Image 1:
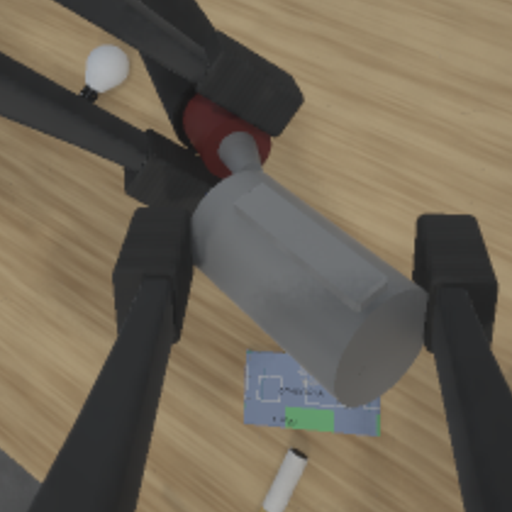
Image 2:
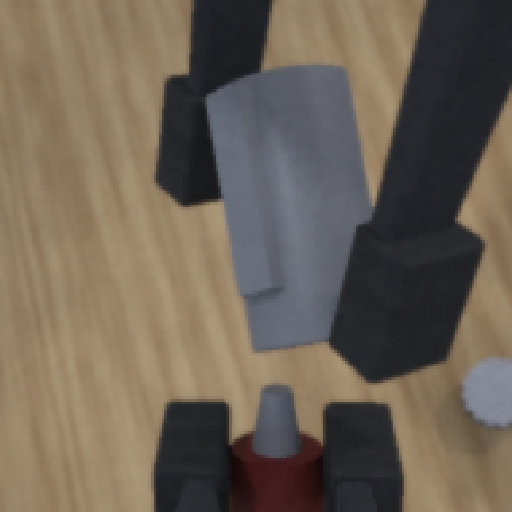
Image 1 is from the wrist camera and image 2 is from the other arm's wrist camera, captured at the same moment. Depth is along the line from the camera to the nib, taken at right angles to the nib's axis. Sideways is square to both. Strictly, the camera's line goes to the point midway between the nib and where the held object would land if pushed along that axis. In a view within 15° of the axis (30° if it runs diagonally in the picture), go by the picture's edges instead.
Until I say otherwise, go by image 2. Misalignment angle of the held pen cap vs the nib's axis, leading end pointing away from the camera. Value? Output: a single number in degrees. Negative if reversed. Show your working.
If it were straight, the held pen cap would be seen about 72° from end-on
It's seen about 90° from end-on
Its tail end leans 90 - 72 = 18° farther from the camera, so its leading end points closer to the camera
Answer: -18

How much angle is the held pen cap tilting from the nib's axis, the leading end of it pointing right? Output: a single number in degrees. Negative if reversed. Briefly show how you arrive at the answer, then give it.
Leading end at (323, 342)
30 mm back along its center line: (286, 133)
If it were straight, that would be at (326, 124)
The difference has a component of 39.4 px left
At about 7.36 px/mm, that's 39.4 / 7.36 = 5.4 mm
Its tail end leans asin(5.4 / 30) = 10° that way, so its leading end points right
Answer: 10

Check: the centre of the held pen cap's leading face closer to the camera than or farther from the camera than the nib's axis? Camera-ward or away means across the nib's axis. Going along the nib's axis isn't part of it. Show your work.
Image 2: leading end at (323, 342), nib at (276, 389)
Image 1: leading end at (232, 220), nib at (251, 173)
Let g be the gap along the axis, d the offset away from image 2's camera, and s the offset to the right in image 2
s ≈ 6.5 mm
In image 2 it looks 6.7 mm out along the axis: 0.93 g + 0.36 d - 0.01 s = 6.7
In image 1 it looks 5.5 mm out along the axis: 0.58 g + 0.72 d + 0.38 s = 5.5
Solving: g = 8.2 mm, d = -2.4 mm
Answer: closer
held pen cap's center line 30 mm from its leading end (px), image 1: (353, 322)
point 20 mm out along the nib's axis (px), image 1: (286, 236)
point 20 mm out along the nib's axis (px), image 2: (277, 255)
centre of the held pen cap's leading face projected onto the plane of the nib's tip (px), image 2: (322, 396)
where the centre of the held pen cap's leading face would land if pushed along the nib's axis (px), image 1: (220, 195)
